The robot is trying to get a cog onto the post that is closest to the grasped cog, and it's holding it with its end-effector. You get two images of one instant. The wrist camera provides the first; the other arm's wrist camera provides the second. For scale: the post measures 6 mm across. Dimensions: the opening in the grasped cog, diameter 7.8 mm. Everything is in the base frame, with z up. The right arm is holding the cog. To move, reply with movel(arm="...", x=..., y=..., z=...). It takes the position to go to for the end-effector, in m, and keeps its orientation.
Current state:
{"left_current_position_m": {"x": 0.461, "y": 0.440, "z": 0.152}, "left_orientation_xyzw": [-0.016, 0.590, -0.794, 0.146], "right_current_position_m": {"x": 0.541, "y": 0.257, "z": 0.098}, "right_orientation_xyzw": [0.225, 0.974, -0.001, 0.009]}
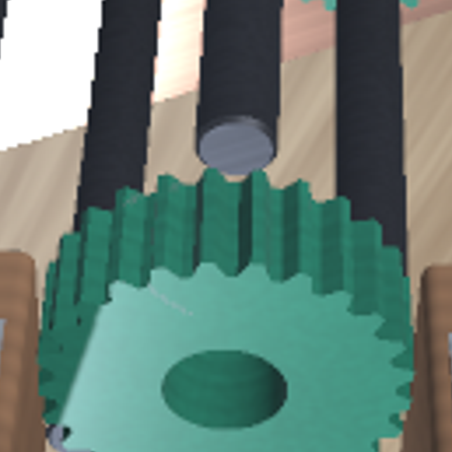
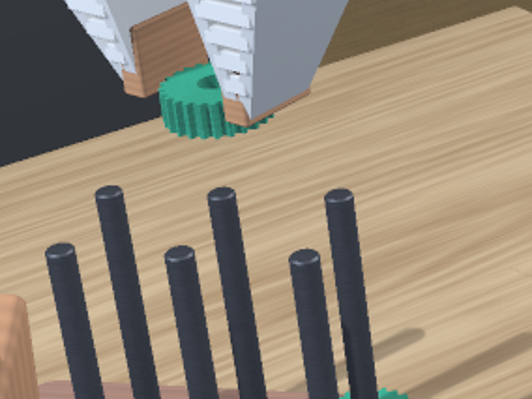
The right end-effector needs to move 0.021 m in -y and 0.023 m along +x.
movel(arm="right", x=0.564, y=0.236, z=0.098)
